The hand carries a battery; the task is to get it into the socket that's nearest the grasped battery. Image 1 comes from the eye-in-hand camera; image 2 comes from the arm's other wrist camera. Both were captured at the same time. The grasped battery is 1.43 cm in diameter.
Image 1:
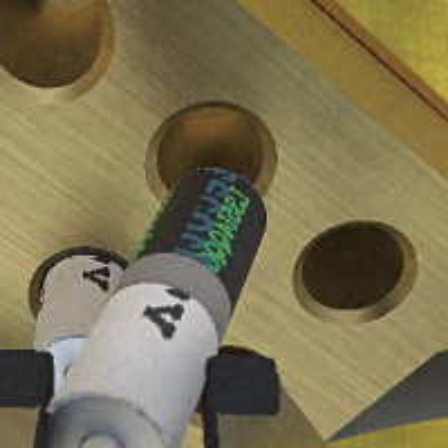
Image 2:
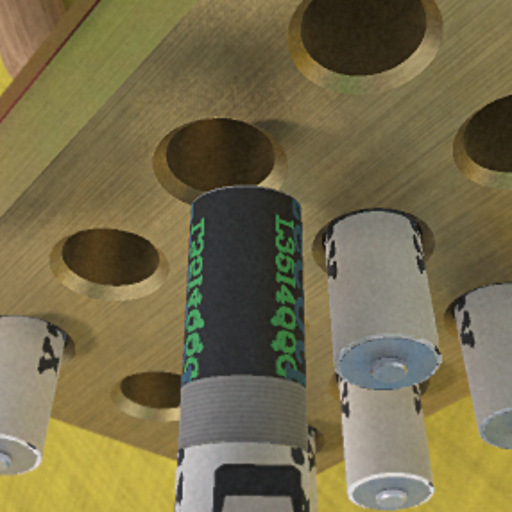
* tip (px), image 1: [215, 215]
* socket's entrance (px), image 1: [210, 164]
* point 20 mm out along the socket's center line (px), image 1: [216, 238]
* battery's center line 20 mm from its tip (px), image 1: [178, 292]
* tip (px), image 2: [246, 207]
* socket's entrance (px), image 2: [220, 166]
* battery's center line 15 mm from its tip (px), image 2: [244, 323]
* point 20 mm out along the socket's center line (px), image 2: [214, 290]
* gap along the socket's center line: 8 mm
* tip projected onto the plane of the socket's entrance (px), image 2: [247, 163]
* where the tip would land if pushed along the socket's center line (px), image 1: [213, 188]
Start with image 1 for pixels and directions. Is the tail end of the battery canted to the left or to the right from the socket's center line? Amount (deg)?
15° left
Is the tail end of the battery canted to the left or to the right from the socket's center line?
left
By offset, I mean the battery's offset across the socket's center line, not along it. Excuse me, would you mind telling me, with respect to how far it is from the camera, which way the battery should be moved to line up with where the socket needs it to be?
Nearer the camera
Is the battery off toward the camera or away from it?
away
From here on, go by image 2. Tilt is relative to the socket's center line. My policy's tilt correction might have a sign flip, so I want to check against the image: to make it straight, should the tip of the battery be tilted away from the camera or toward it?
The tip should be tilted away from the camera.
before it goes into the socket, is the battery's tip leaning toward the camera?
yes
